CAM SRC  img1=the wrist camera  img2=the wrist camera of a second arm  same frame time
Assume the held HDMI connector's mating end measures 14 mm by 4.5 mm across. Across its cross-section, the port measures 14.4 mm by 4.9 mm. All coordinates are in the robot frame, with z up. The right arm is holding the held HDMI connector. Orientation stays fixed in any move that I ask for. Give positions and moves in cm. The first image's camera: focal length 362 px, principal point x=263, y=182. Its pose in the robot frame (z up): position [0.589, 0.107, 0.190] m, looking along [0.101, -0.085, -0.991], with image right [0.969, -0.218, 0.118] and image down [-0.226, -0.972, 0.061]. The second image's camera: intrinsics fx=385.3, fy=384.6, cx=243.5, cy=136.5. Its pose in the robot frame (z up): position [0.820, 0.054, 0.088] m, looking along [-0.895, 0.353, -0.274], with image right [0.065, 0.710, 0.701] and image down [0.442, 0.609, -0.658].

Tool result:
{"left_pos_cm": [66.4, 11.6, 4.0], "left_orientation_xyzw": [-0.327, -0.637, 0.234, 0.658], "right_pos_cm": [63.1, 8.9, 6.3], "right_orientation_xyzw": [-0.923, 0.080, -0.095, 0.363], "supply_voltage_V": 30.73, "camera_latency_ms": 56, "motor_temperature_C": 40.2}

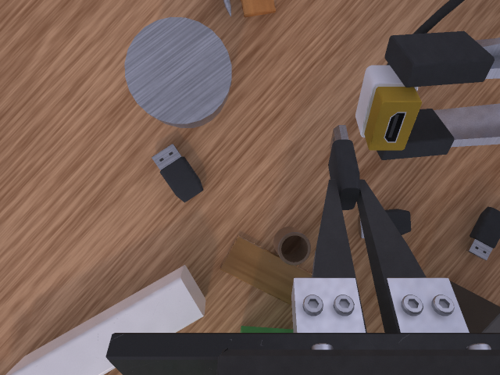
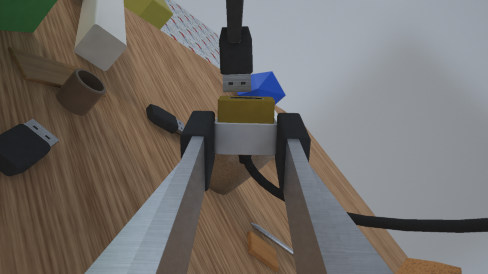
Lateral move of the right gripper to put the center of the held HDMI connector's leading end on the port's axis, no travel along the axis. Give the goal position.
[65.3, 8.8, 6.9]

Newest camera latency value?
56 ms
